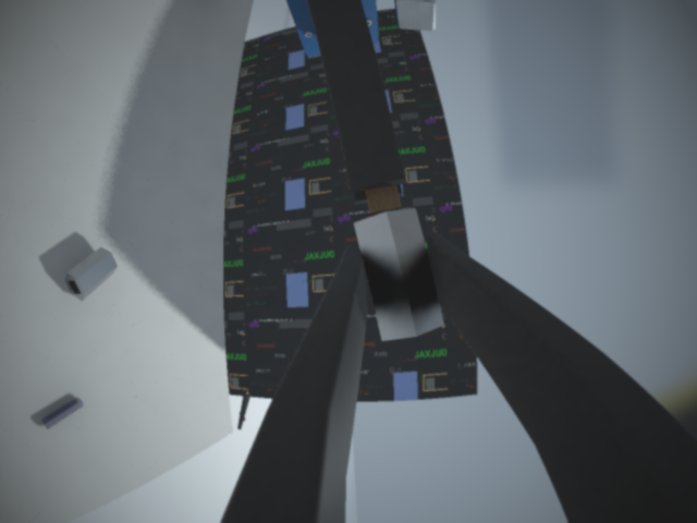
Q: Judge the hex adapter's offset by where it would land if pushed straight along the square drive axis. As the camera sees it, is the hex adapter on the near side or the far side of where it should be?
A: the near side
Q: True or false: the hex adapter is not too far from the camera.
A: True
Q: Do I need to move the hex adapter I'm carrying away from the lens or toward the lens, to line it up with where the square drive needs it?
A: I need to move it away from the lens.
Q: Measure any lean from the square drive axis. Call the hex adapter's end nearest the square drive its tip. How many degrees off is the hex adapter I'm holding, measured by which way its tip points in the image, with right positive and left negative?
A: -4°
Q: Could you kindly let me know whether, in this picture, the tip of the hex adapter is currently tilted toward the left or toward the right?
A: The tip is tilted toward the left.
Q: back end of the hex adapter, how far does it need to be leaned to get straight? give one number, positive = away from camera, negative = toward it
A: -3°
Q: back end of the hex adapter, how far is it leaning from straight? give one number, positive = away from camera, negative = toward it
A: +3°
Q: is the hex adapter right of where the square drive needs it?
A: no
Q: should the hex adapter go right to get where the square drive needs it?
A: yes
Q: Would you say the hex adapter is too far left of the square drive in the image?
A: Yes
